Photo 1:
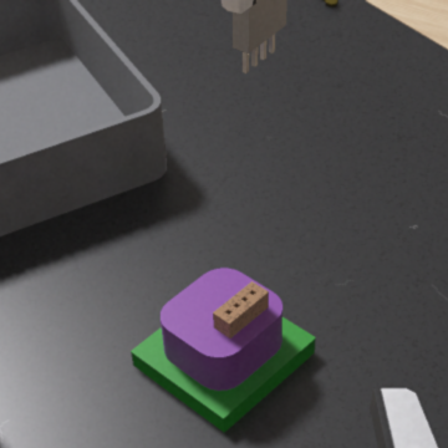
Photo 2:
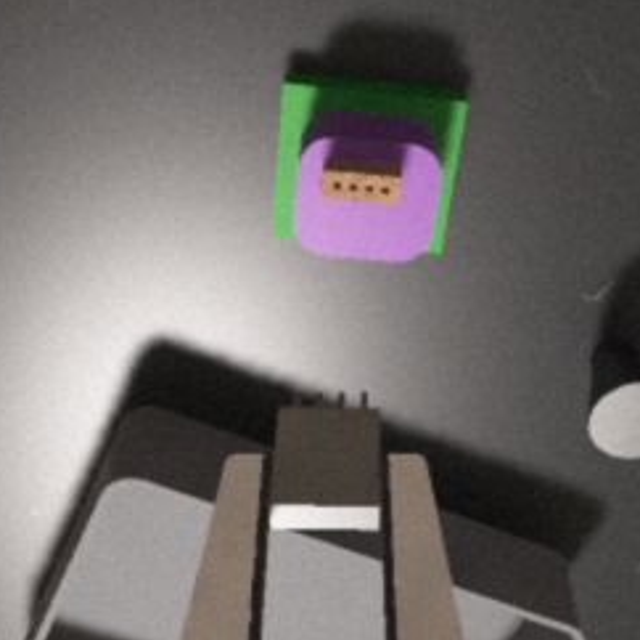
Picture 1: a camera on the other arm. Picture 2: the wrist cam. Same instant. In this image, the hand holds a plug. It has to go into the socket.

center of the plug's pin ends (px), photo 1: (258, 61)
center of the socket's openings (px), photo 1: (240, 302)
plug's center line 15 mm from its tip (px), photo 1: (260, 4)
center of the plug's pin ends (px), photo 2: (330, 394)
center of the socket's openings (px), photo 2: (361, 188)
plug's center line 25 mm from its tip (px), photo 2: (325, 498)
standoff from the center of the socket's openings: 78.6 mm
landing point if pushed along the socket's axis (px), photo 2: (334, 175)
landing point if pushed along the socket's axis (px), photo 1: (261, 294)
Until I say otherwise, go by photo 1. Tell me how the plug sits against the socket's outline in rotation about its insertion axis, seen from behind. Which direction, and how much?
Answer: Counterclockwise, 6 degrees
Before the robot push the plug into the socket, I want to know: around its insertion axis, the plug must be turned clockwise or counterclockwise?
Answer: Clockwise
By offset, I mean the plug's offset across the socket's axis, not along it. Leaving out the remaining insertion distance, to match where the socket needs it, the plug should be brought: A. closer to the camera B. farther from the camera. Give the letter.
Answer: A
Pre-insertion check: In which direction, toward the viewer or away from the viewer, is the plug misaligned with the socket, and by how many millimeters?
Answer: Away from the viewer, 2.9 mm
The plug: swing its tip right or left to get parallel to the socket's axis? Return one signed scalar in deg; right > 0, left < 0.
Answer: 2
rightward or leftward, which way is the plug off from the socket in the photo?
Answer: rightward
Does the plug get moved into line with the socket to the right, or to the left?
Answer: left
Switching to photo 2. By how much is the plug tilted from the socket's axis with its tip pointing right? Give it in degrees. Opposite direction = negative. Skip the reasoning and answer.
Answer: 1
